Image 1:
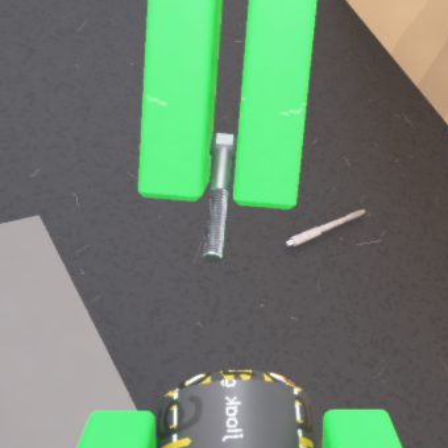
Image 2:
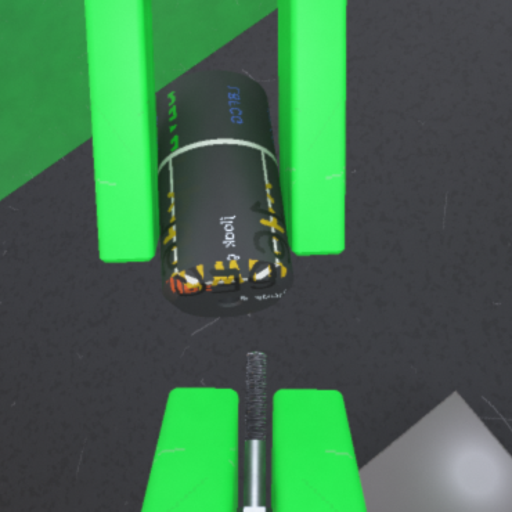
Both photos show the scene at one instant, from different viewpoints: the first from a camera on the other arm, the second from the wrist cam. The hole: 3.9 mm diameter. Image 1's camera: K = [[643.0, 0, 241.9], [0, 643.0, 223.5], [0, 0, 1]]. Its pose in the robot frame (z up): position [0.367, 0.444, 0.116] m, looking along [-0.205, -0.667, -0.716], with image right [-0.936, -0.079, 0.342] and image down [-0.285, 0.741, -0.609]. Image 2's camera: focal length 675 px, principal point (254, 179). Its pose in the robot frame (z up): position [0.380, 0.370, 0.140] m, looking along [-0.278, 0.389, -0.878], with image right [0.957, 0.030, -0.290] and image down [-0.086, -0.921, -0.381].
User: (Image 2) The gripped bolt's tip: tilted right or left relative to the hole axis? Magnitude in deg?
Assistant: Right, 7°

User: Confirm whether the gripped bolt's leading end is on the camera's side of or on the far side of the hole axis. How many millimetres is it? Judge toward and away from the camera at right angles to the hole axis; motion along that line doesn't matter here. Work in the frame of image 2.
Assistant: Camera's side, 17.3 mm

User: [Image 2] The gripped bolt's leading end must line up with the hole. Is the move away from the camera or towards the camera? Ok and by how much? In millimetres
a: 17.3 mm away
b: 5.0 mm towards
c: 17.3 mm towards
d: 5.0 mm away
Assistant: a

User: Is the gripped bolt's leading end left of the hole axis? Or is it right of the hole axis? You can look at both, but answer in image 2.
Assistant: Right

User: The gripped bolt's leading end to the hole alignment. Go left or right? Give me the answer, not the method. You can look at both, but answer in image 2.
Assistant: Left

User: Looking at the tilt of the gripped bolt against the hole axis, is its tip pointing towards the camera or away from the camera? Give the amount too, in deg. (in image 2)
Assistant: 0°

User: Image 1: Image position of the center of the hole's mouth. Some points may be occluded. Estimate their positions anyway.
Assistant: (233, 396)

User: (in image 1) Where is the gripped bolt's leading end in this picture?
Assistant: (212, 258)

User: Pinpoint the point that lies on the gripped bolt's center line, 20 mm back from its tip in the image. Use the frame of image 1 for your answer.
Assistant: (223, 154)

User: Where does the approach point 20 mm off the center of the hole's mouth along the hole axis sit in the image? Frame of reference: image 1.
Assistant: (228, 284)

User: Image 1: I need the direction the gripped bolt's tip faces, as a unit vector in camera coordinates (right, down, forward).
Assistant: [-0.07, 0.82, -0.56]

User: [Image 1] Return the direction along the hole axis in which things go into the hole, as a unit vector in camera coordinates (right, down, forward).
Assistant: [0.05, 0.83, -0.56]

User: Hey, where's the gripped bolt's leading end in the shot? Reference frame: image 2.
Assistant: (256, 354)

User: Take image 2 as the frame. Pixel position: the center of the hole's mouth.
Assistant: (229, 302)

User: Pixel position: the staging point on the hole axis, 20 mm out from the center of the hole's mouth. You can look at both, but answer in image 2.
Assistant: (240, 417)

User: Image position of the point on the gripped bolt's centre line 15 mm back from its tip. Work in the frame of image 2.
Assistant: (254, 465)

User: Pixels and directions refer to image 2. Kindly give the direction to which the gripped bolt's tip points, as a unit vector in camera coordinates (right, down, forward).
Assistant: [0.01, -0.86, 0.51]

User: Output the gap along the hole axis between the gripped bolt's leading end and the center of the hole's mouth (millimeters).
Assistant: 14.9 mm

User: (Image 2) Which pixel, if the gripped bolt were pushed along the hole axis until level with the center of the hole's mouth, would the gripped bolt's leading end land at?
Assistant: (245, 261)

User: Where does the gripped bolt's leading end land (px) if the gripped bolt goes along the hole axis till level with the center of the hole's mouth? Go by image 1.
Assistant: (214, 353)
